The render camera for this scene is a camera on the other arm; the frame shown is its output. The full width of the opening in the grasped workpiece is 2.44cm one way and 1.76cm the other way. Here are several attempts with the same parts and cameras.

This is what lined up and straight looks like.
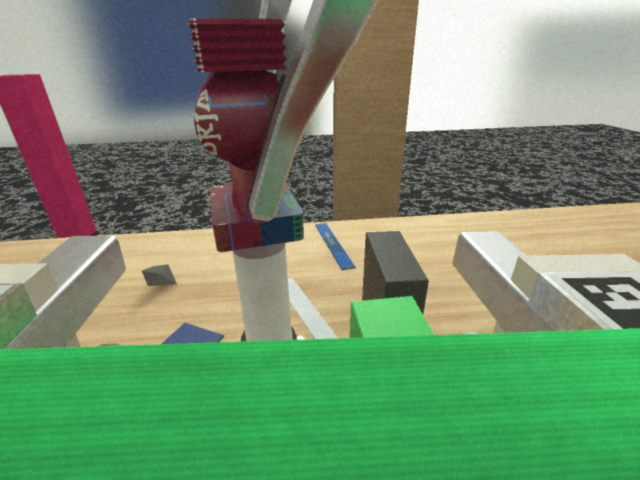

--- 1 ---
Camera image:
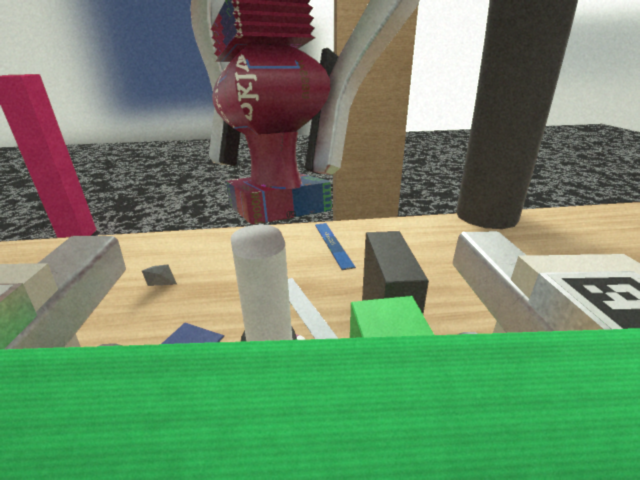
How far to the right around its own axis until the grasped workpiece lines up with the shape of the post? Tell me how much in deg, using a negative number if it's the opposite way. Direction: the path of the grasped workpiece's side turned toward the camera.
-9
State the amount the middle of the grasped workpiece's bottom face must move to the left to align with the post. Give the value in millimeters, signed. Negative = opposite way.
7
